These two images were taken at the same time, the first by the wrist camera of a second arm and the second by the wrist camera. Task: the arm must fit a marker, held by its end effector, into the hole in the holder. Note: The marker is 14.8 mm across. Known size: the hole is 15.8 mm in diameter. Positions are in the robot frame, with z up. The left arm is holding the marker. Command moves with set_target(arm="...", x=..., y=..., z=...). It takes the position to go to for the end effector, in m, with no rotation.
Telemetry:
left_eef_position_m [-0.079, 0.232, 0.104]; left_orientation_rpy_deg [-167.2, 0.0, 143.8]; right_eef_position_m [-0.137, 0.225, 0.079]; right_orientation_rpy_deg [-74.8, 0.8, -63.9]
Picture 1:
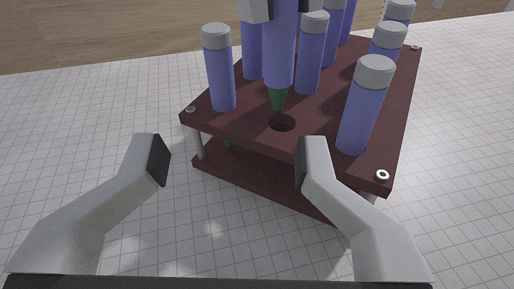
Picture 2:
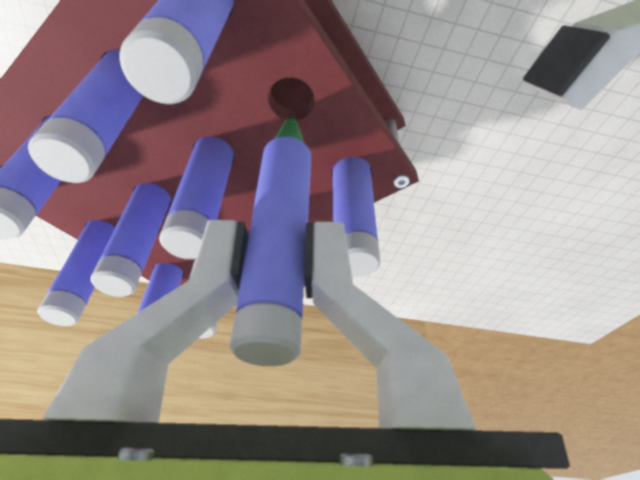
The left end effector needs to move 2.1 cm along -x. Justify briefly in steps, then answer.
Now at [-0.079, 0.232, 0.104]
Move by [-0.021, 0.000, 0.000]
x: -0.079 - 0.021 = -0.100
y: 0.232 + 0.000 = 0.232
z: 0.104 + 0.000 = 0.104
=> set_target(arm="left", x=-0.100, y=0.232, z=0.104)

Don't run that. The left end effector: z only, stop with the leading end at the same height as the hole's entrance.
set_target(arm="left", x=-0.079, y=0.232, z=0.104)
